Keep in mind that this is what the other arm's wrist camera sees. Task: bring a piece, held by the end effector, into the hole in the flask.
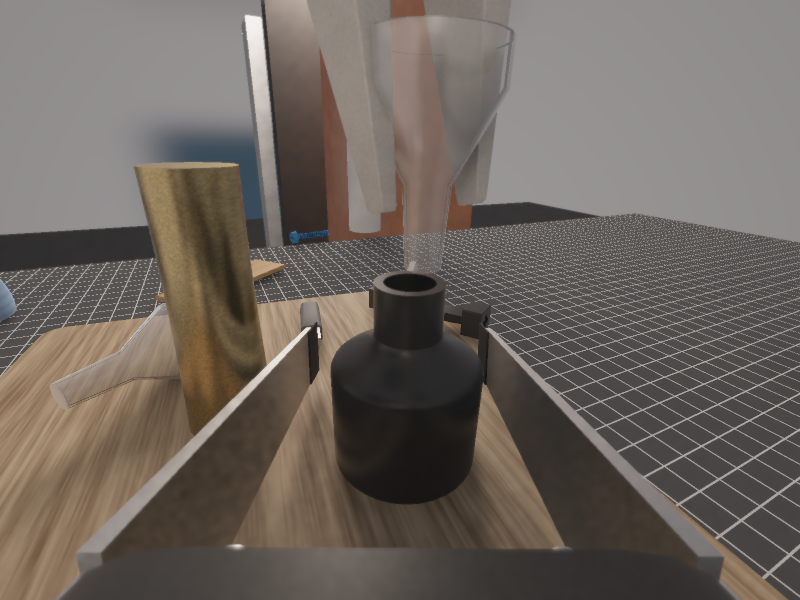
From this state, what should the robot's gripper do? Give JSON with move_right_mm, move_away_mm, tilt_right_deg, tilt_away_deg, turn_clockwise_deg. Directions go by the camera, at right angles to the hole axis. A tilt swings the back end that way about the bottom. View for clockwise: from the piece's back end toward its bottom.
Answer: {"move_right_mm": -3.4, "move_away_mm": 3.8, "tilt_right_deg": 0, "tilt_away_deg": 0, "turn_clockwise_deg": 0}

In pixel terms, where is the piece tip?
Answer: [422, 267]

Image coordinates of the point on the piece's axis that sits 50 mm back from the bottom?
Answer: [433, 57]

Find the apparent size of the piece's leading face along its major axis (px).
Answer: 36 px

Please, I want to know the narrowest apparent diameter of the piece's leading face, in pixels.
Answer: 11 px

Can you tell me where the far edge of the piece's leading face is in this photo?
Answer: [422, 262]

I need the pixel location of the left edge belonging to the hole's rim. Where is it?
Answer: [383, 281]

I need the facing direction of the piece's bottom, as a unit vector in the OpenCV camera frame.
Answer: [-0.03, 0.92, 0.39]

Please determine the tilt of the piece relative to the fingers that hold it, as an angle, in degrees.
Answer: 14°

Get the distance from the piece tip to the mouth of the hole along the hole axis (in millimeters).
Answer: 6 mm

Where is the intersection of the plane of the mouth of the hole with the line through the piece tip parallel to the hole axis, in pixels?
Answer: [421, 287]

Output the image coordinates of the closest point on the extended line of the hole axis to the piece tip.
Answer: [410, 263]
